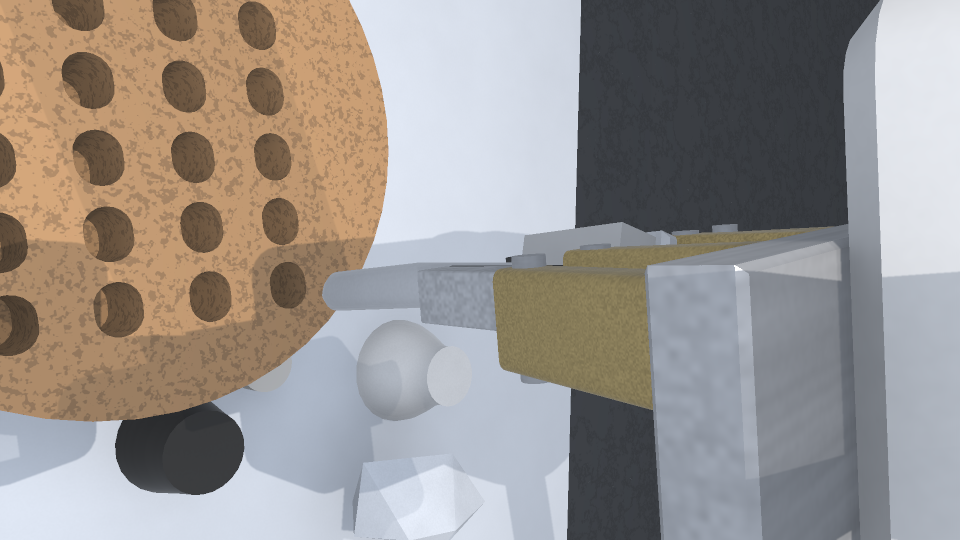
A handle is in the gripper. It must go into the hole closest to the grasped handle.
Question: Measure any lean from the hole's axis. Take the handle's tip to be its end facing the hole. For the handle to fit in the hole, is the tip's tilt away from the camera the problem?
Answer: Yes
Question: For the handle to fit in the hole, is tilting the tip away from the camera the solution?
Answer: No
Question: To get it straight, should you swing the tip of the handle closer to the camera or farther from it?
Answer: closer
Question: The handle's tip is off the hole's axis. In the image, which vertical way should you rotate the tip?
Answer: Up
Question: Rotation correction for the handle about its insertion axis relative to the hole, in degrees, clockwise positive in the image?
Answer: -20
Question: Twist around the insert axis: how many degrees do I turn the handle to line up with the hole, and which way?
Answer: 20°, counterclockwise
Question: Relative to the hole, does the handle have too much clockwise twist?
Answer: Yes.
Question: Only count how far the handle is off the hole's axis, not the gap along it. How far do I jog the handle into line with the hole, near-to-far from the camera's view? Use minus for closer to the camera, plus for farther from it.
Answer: -7.1 mm
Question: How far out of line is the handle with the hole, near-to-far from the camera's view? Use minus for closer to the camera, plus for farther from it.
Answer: +7.1 mm
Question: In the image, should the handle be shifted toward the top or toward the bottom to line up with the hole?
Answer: Toward the bottom
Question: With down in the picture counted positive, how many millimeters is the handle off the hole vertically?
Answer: -1.2 mm
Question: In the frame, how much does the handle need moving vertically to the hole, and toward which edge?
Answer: 1.2 mm, toward the bottom edge
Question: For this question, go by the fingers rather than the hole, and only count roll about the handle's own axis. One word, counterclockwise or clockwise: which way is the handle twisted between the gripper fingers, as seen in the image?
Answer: clockwise
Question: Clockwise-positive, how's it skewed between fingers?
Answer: +20°
